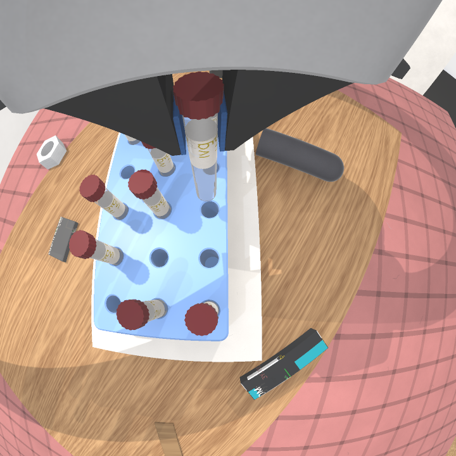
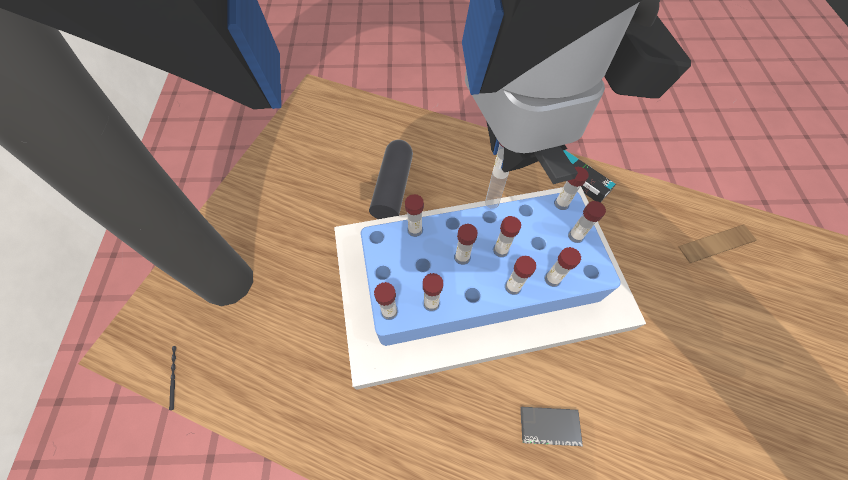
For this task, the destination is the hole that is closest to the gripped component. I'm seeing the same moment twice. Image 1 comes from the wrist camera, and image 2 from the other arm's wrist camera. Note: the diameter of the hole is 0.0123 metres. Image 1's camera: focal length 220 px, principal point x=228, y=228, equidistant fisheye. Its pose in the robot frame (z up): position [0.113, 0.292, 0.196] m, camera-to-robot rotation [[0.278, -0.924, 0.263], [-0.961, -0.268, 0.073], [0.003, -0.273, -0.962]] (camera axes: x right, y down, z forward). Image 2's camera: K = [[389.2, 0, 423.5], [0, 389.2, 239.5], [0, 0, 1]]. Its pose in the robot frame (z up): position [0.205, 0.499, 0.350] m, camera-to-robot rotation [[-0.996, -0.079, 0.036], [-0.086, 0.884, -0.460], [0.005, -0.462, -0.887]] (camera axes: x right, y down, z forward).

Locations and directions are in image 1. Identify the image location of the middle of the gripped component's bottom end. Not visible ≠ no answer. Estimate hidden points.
x=206, y=192
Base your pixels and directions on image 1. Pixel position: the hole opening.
x=209, y=209
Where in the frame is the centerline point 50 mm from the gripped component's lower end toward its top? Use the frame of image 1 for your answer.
x=202, y=141
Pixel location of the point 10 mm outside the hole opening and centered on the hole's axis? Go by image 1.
x=208, y=203
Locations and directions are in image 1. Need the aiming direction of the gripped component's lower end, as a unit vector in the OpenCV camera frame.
[-0.05, 0.25, 0.97]
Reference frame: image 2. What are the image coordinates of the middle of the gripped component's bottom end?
x=491, y=203
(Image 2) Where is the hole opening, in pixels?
x=489, y=216
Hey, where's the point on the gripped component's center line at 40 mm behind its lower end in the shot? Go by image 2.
x=500, y=171
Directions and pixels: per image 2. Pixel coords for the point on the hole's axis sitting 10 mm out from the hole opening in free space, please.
x=491, y=210
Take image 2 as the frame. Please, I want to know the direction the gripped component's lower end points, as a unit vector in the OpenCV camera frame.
[-0.02, 0.51, 0.86]
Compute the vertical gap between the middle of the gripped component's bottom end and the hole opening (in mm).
22 mm
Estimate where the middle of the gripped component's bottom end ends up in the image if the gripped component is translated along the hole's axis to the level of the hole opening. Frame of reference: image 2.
x=487, y=217
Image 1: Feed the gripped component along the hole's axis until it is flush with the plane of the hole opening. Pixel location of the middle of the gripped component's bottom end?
x=209, y=206
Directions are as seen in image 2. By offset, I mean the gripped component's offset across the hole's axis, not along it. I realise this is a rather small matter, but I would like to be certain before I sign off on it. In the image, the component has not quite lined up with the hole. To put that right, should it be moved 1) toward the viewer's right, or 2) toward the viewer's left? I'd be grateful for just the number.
1
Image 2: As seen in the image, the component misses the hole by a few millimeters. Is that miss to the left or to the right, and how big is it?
To the left, 2 mm
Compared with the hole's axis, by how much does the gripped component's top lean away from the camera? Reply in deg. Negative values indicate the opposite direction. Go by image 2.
3
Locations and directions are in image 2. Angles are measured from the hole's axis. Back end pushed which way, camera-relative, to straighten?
Toward the camera.
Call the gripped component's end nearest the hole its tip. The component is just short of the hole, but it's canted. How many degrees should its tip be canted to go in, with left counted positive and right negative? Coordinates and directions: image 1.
-3°
